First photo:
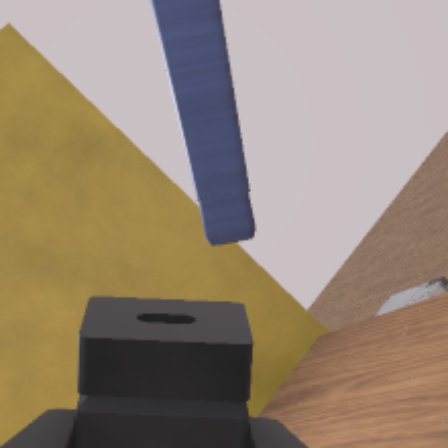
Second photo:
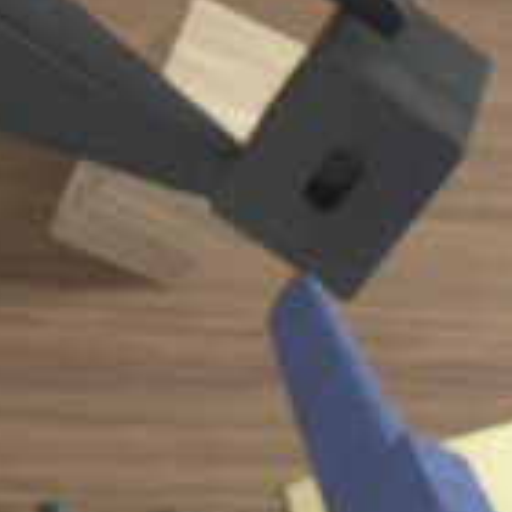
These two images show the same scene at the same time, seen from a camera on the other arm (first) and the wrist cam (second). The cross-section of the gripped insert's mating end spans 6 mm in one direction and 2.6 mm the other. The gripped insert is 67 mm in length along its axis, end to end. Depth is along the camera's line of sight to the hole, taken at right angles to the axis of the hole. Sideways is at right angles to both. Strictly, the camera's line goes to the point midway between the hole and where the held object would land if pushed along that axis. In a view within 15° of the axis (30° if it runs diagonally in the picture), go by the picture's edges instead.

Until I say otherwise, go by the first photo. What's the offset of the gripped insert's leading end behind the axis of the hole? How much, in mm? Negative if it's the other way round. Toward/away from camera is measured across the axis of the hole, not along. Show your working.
The first photo: tip at (232, 241), hole at (166, 318)
The second photo: tip at (289, 299), hole at (334, 179)
Let g be the gap along the axis, d the offset away from the first photo's camera, and s the offset to the right in the first photo
s ≈ 7.1 mm
In the first photo it looks 9.0 mm out along the axis: 0.95 g + 0.3 d - 0.01 s = 9.0
In the second photo it looks 0.9 mm across the axis (right is positive): 0.97 d - 0.23 s = 0.9
Solving: g = 8.7 mm, d = 2.6 mm
So: 2.6
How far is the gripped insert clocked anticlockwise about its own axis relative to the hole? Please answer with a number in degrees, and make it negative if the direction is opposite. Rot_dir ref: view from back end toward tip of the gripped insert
2
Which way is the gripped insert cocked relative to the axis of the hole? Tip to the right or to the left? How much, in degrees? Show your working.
Tip at (232, 241)
20 mm back along its center line: (200, 77)
If it were straight, that would be at (241, 68)
The difference has a component of 40.4 px to the left
At about 8.64 px/mm, that's 40.4 / 8.64 = 4.7 mm
Its back end leans asin(4.7 / 20) = 14° that way, so its tip points to the right
So: Right, 14°
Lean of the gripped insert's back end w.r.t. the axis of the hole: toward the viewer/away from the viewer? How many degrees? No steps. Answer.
Away, 19°
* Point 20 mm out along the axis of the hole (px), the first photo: (174, 145)
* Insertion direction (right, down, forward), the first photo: [-0.04, 0.99, 0.13]
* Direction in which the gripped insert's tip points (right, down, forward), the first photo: [0.18, 0.96, -0.20]
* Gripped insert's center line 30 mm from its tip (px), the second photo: (376, 497)
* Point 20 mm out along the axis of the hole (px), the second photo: (285, 283)
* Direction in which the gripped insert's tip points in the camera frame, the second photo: [-0.27, -0.34, 0.90]
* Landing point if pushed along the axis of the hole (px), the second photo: (310, 253)
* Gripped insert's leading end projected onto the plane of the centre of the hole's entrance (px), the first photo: (228, 315)
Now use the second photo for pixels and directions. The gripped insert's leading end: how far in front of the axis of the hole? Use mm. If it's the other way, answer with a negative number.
-7.5
